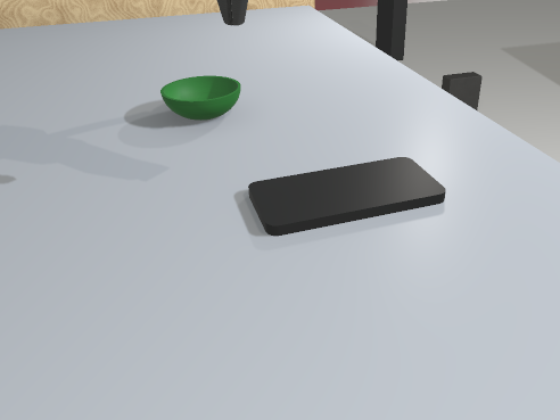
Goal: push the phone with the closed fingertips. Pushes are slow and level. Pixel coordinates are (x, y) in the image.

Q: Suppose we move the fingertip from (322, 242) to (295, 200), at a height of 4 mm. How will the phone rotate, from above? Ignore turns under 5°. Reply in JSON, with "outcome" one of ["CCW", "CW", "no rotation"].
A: {"outcome": "CW"}
